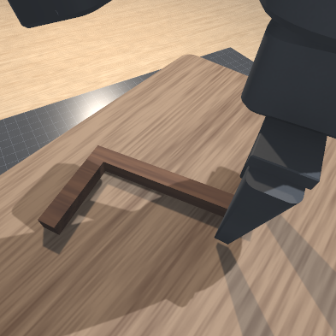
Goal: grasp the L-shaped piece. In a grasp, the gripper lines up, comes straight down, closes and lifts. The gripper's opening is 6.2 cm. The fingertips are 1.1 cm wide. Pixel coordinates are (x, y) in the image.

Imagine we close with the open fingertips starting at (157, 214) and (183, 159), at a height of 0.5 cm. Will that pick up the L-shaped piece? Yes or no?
Yes
